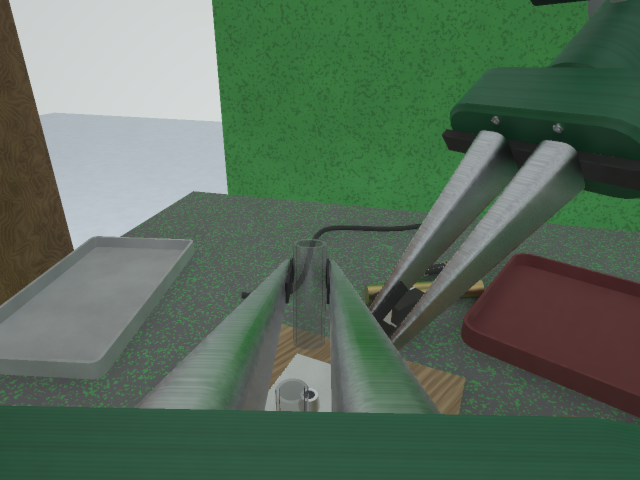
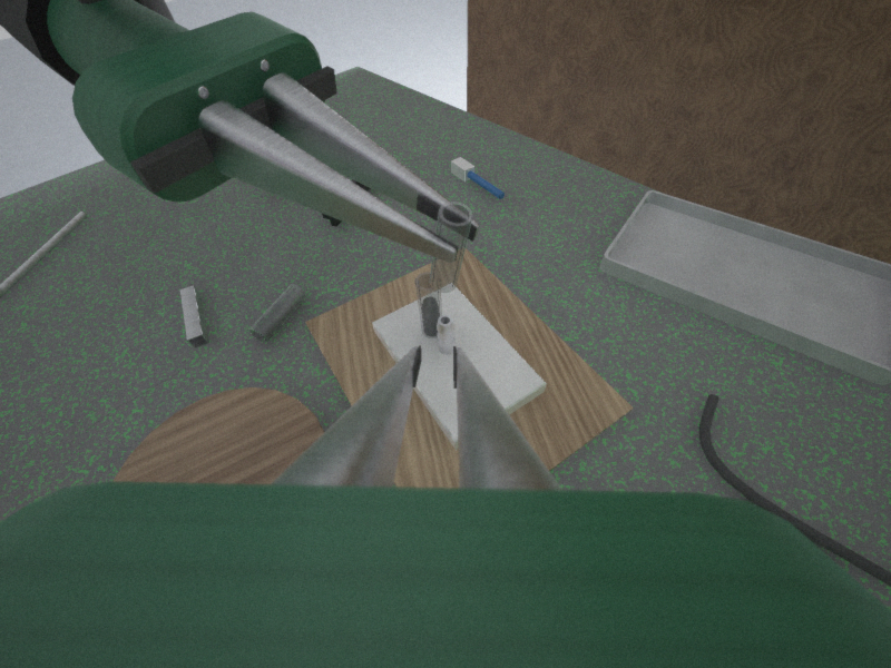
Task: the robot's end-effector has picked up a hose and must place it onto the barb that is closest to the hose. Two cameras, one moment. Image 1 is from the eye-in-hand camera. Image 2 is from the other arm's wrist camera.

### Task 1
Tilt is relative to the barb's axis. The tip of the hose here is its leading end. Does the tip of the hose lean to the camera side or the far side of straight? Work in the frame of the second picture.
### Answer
It leans to the far side, by 6.1°.
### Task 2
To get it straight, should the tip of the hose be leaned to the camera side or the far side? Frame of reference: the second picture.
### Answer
Lean it 6.1° to the camera side.
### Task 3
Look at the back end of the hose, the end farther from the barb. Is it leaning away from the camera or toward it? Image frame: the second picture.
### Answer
Toward it
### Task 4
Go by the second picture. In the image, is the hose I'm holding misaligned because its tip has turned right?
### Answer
No
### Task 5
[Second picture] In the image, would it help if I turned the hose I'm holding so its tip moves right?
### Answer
Yes
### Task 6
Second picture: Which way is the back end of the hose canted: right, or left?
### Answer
It's canted right.
